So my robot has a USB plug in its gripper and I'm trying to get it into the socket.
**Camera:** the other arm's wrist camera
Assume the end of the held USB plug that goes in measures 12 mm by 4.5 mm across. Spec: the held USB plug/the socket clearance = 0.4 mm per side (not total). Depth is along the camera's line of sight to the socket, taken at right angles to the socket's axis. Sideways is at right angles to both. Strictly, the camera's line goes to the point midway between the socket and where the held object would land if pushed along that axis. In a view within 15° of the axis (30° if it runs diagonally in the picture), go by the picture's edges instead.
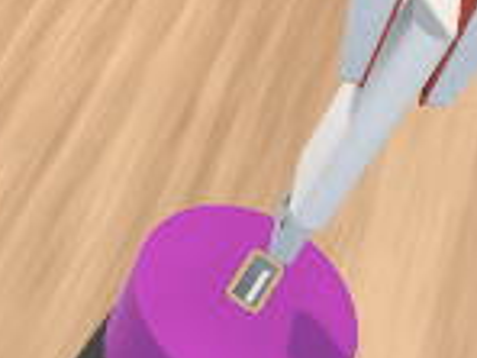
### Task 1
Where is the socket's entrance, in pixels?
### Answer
(255, 280)
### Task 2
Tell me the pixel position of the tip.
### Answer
(283, 237)
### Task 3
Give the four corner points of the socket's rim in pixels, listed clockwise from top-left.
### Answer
(257, 253), (279, 267), (254, 308), (231, 293)
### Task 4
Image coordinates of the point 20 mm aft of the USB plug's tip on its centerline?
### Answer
(334, 157)
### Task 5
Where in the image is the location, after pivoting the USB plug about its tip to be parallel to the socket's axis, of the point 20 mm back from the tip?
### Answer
(336, 154)
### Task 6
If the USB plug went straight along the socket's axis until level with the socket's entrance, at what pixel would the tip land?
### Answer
(256, 279)
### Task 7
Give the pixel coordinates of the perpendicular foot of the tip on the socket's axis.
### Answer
(282, 237)
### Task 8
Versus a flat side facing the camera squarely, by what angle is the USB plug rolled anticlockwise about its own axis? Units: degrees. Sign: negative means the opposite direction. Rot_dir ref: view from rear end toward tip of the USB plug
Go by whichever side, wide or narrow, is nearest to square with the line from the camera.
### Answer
16
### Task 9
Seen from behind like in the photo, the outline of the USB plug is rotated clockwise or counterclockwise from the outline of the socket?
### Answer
counterclockwise
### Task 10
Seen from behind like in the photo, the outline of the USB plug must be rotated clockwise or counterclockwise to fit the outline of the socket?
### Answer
clockwise
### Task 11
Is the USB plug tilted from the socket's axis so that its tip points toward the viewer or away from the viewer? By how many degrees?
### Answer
3° away
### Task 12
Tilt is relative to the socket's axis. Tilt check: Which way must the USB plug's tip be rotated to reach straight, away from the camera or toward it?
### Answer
The tip must be rotated 3° toward the camera.
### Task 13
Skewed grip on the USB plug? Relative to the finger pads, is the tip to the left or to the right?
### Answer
left
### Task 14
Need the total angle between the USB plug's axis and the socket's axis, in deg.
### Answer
3
